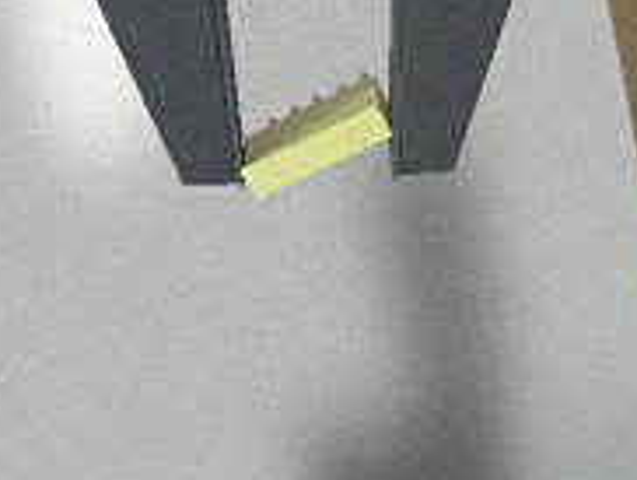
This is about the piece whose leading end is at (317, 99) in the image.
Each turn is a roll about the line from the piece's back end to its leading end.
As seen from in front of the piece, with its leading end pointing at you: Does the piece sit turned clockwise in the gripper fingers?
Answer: yes
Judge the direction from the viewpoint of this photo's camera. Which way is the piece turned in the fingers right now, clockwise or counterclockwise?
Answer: counterclockwise
